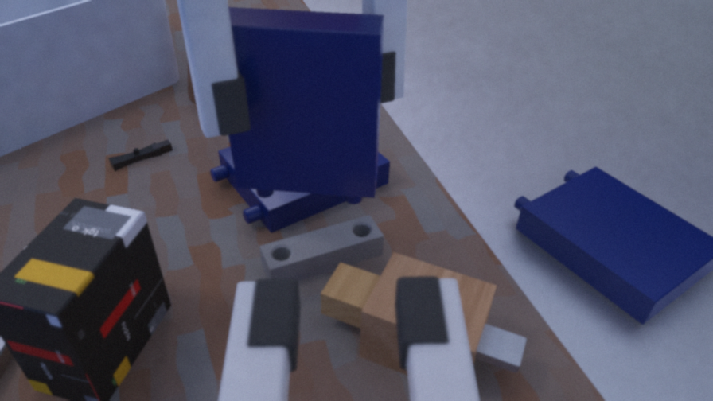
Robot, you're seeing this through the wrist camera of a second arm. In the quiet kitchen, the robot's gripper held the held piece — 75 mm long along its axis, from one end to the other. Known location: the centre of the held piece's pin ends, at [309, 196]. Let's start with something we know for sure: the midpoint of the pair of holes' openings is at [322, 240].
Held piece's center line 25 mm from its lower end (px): [306, 146]
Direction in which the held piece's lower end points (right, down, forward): [-0.01, 0.74, 0.67]
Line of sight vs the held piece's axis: 48.3°
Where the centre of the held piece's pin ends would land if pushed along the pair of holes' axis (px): [310, 232]
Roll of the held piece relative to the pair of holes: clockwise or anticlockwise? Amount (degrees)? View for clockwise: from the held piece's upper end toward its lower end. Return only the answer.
Clockwise, 29.8°
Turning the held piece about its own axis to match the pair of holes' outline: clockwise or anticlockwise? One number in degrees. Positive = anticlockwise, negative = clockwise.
29.8
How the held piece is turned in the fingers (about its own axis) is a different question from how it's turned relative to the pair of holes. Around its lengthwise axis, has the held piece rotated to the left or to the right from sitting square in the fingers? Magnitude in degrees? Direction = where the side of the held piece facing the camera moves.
Left, 29.7°
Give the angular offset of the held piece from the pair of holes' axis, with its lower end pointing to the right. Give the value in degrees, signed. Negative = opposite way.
1.0
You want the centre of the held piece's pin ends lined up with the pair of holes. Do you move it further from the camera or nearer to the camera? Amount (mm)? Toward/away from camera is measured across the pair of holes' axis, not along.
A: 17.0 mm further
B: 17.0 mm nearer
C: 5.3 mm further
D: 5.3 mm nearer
D
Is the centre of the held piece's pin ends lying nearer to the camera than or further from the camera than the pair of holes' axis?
Further
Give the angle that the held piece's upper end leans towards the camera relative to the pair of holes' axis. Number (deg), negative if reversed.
1.7
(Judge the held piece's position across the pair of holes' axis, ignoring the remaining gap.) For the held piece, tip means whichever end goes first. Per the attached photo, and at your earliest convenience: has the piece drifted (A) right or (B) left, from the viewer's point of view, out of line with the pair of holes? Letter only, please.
B
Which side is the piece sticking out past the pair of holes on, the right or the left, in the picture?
left
